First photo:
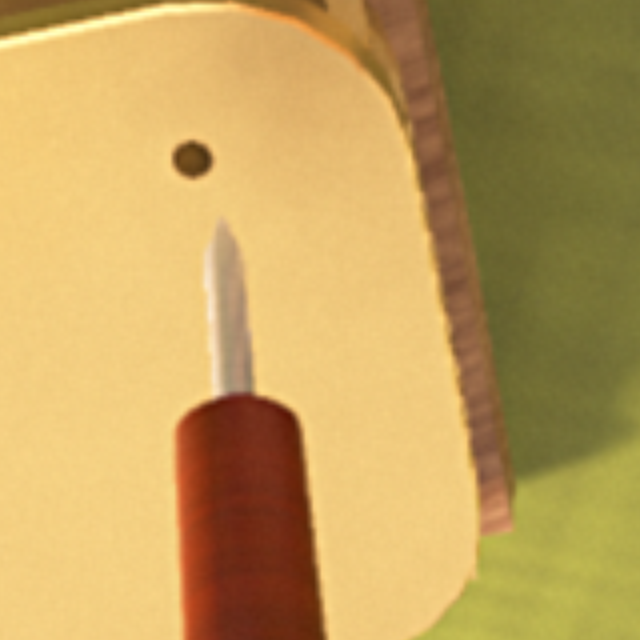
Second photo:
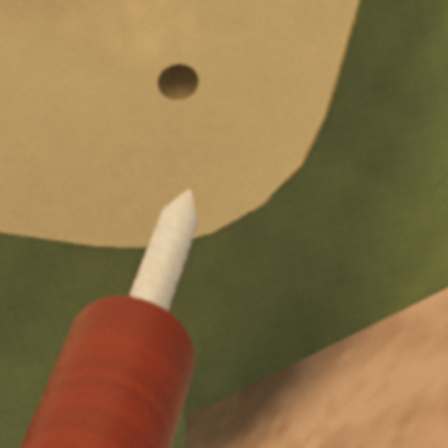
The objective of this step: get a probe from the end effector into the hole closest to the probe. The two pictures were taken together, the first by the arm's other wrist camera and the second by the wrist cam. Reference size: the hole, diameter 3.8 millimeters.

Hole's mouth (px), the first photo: (192, 160)
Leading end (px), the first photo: (221, 217)
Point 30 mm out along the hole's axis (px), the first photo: (166, 330)
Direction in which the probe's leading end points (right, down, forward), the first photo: [-0.09, -0.66, 0.75]
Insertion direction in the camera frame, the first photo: [0.00, -0.43, 0.90]
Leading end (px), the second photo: (189, 191)
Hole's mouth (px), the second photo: (178, 82)
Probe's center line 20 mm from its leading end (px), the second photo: (141, 322)
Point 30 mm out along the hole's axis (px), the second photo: (218, 266)
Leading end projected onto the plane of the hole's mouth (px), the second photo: (173, 115)
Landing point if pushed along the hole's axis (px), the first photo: (229, 149)
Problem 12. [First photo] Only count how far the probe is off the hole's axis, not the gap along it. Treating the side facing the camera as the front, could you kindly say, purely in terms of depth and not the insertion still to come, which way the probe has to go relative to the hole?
Toward the back
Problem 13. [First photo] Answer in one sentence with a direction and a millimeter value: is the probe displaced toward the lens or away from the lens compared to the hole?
It is displaced 1.5 mm toward the lens.
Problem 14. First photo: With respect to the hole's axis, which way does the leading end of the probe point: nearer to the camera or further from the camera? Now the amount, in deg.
14.7° nearer
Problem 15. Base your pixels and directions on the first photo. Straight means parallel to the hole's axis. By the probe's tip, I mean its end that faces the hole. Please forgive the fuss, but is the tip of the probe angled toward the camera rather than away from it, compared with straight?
Yes
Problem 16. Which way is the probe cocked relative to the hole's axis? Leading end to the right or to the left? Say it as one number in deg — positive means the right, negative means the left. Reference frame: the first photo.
-7.4
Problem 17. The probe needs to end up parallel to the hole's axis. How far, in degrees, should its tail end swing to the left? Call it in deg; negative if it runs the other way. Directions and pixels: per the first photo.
7.4
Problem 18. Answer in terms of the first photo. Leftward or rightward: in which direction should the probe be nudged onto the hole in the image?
Leftward
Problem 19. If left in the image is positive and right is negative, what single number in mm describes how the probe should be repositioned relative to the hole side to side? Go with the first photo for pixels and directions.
+3.2 mm
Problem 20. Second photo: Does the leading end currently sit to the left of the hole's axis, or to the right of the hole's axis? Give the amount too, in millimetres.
1.1 mm left
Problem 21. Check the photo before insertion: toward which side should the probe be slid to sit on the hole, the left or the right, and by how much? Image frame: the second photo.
The right, 1.1 mm
